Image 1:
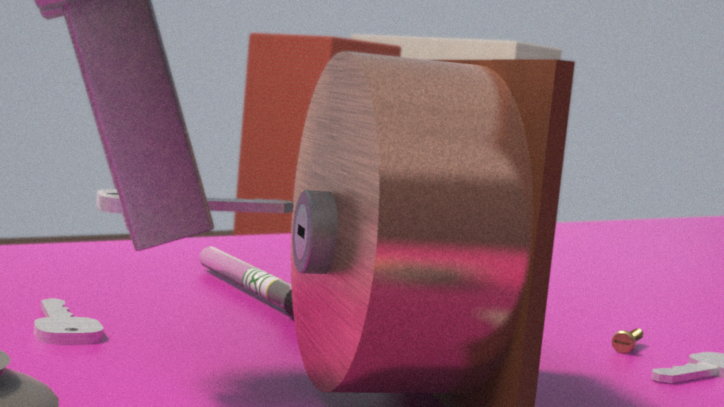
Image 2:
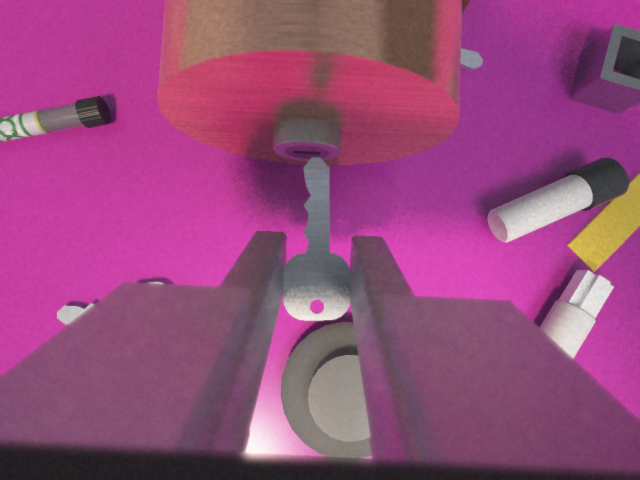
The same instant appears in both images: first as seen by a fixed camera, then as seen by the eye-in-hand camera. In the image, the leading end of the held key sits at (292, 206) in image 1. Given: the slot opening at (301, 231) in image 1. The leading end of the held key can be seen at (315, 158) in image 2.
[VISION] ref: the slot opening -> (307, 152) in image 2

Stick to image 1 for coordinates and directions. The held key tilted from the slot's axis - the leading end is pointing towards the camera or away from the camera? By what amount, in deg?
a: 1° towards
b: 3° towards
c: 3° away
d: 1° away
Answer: c
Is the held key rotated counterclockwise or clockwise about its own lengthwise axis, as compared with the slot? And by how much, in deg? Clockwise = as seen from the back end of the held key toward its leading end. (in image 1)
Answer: 0°
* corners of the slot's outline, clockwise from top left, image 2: (293, 150), (320, 151), (320, 154), (294, 153)
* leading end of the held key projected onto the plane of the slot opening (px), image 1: (306, 207)
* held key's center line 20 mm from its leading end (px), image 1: (210, 204)
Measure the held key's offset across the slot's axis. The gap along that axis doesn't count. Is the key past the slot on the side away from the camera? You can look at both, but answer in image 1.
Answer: No
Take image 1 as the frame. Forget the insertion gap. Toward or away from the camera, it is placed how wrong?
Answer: Too much toward the camera
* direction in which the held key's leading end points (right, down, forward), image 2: [-0.01, -1.00, 0.05]
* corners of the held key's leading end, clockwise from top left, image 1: (291, 201), (293, 202), (292, 211), (290, 210)
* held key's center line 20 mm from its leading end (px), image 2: (316, 227)
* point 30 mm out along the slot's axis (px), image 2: (302, 250)
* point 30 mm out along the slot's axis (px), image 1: (179, 224)
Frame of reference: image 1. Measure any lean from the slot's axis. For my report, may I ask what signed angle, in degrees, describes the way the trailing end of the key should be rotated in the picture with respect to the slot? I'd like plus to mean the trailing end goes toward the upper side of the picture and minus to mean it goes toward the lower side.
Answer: +2°
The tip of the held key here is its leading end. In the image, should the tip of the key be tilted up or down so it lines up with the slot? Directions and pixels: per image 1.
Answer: down
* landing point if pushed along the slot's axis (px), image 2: (316, 146)
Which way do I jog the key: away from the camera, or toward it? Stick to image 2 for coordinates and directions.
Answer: away
